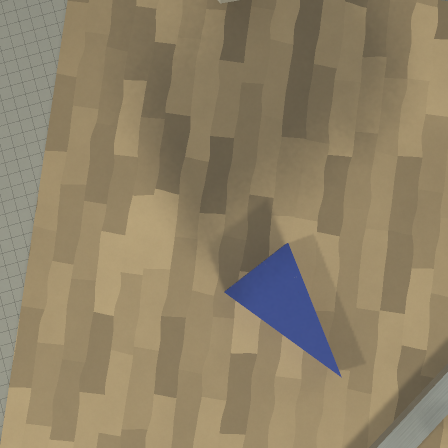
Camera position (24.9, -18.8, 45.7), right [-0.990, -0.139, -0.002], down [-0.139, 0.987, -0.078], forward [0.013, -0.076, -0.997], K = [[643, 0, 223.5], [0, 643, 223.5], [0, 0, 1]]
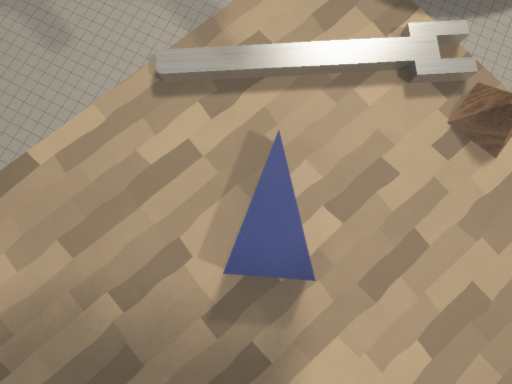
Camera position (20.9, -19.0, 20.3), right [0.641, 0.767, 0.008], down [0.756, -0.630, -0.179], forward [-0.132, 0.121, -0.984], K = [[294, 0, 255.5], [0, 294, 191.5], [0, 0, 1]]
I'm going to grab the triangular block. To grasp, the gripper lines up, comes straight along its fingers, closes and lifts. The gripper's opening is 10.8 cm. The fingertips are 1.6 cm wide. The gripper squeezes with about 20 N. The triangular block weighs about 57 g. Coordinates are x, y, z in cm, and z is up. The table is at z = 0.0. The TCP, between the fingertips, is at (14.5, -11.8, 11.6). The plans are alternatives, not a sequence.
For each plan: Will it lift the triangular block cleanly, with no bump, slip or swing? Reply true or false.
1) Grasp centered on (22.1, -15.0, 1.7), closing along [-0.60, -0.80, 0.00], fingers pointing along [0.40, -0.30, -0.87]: true
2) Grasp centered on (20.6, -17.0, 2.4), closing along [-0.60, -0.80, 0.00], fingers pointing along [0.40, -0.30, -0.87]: false
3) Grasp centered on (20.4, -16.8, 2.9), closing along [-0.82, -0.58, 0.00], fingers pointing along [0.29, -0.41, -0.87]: false
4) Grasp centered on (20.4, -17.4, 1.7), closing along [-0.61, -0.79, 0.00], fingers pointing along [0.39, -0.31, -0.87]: true
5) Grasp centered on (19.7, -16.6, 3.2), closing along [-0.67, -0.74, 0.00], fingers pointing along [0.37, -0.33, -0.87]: false
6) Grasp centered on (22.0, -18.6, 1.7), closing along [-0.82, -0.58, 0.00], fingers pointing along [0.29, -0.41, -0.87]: true
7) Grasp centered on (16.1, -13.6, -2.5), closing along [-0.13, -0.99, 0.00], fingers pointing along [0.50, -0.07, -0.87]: false
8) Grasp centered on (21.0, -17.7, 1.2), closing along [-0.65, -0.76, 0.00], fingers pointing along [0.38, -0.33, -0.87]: true
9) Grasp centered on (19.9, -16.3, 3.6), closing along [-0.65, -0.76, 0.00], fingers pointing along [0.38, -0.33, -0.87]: false
